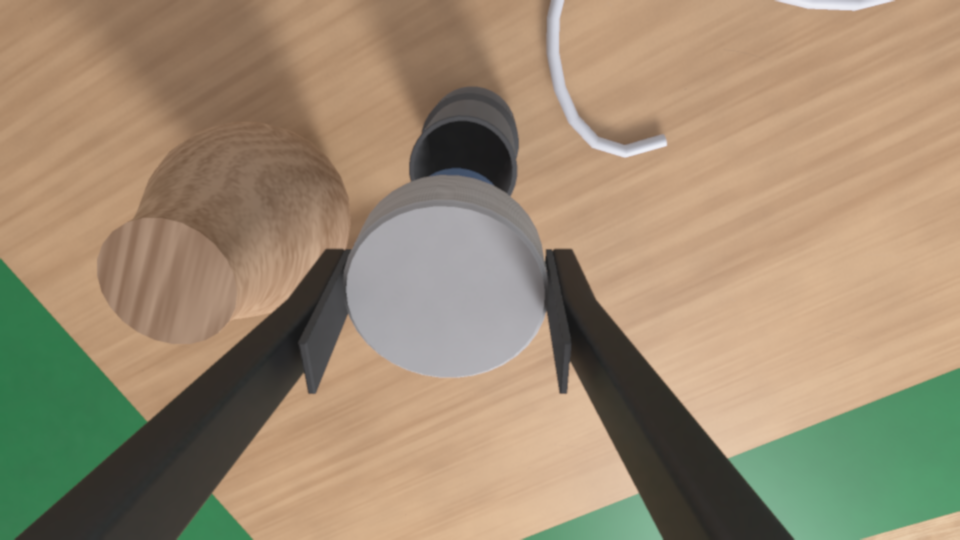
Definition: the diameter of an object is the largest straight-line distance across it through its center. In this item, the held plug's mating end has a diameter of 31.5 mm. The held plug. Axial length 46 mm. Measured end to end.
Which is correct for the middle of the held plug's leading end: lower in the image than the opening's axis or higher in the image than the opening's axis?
Lower
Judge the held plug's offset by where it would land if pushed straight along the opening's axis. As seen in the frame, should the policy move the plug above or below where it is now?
Above
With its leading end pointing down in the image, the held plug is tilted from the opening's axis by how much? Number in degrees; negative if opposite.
-6
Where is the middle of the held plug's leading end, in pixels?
(457, 214)
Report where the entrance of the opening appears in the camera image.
(463, 171)
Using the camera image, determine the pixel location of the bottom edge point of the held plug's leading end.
(458, 256)
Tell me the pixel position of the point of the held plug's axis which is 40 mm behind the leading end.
(447, 283)
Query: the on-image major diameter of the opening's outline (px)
100 px
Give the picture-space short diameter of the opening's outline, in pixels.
97 px
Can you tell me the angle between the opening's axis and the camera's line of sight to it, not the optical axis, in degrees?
13°
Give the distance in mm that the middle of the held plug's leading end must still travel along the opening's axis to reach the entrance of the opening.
Hard to tell from nearly end-on: probably 18 to 38 mm. A look from the side would settle it.
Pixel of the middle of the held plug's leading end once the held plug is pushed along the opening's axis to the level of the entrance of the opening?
(462, 192)
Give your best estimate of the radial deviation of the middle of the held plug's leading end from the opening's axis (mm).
6.8 mm
